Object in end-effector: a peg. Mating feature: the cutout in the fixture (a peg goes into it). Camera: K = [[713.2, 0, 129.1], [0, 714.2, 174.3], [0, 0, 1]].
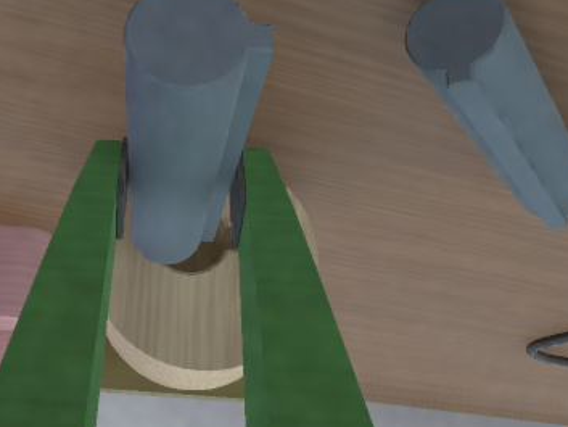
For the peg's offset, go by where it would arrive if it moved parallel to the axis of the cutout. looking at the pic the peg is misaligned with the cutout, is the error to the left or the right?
to the left

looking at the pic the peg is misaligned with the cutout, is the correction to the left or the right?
to the right
